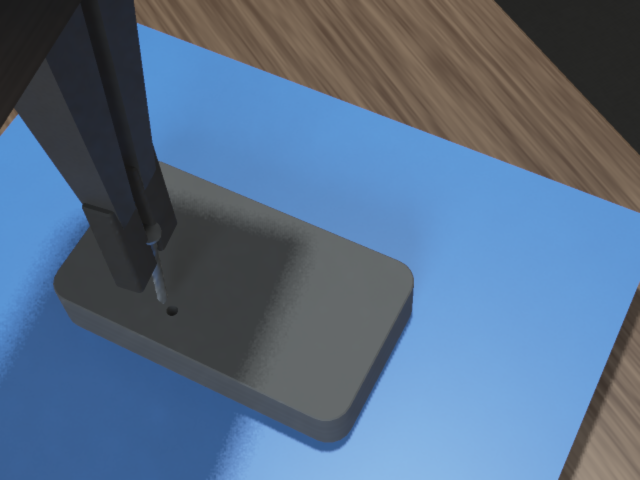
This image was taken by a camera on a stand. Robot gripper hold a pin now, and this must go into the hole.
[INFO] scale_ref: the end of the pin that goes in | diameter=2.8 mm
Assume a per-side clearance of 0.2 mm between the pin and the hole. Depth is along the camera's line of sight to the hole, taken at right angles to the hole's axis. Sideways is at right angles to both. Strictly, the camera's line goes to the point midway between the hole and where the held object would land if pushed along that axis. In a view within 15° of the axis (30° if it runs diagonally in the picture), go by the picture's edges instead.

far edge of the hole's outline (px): (170, 305)
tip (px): (163, 303)
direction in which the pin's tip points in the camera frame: [-0.04, 0.46, 0.89]
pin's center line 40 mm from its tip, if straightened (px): (134, 226)
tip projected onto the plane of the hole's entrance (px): (165, 307)
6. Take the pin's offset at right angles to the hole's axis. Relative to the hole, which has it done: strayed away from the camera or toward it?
away
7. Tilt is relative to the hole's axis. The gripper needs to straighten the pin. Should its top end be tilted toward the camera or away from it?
away
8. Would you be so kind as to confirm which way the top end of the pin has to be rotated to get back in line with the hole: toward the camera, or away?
Away
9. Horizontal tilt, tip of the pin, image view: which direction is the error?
Left
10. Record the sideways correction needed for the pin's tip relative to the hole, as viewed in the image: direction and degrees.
Right, 3°
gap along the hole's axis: 2.5 mm
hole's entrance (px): (172, 310)
